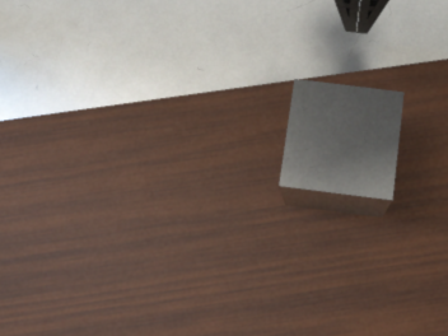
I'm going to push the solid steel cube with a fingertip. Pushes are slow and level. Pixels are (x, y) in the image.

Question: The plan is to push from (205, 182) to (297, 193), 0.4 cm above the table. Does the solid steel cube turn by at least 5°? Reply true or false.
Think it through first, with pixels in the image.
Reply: In the image, it goes mostly right.
The center of mass is at (340, 152). Projected to the push's height, it's at (339, 161).
The push's line passes below the center of mass.
Pushing right, below the center of mass, turns it counterclockwise.
Answer: true
